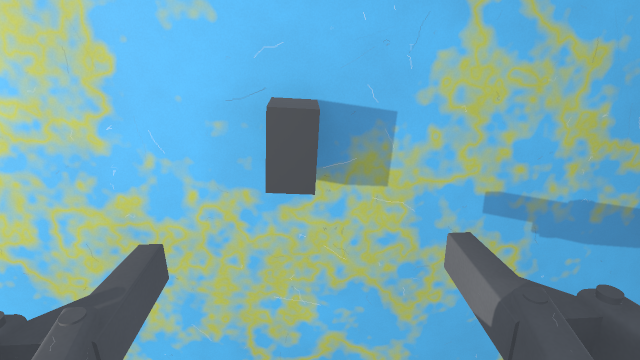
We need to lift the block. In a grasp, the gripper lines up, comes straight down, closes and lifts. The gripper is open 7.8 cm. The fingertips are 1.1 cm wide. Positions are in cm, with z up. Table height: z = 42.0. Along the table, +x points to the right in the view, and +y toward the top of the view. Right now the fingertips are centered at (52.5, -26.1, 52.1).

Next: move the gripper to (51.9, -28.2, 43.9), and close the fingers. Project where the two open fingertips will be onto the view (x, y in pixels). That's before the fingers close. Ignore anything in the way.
(216, 208) and (371, 203)

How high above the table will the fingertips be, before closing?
1.9 cm

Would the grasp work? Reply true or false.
false

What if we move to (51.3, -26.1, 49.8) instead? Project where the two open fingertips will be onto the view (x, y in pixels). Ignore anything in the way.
(154, 224) and (387, 216)

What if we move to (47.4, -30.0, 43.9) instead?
(130, 240) and (283, 234)
